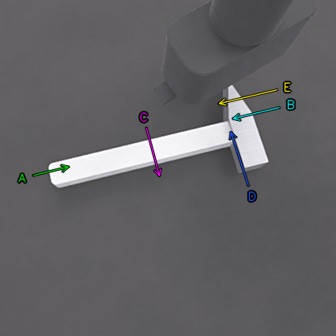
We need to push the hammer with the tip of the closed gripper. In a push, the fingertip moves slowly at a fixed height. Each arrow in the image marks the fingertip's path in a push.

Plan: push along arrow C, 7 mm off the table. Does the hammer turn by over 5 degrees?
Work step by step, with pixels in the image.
The push goes from [146, 127] to [159, 175].
In the image, it goes mostly down.
The center of mass is at [230, 135].
The push's line passes left of the center of mass.
Pushing down, left of the center of mass, turns it counterclockwise.
Answer: Yes.
